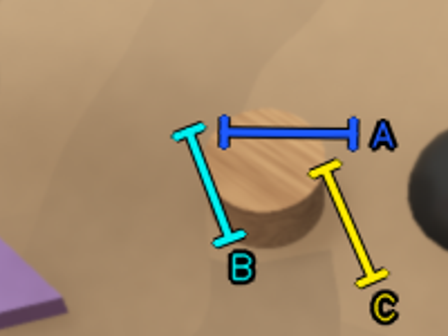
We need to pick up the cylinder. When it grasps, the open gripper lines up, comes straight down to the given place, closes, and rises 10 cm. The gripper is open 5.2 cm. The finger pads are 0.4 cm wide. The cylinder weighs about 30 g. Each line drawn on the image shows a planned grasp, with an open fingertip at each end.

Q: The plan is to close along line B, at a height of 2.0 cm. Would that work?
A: No
